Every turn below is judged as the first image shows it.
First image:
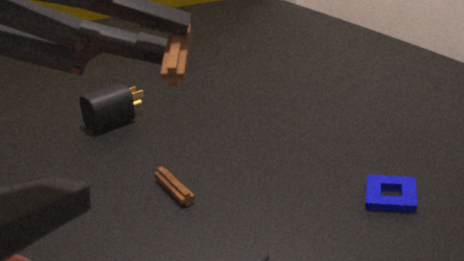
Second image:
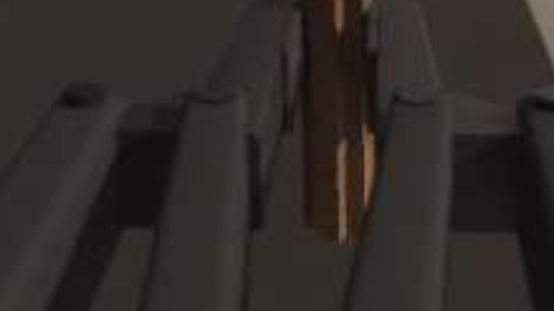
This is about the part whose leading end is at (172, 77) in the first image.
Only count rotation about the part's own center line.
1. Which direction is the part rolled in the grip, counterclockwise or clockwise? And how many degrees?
counterclockwise, 19 degrees
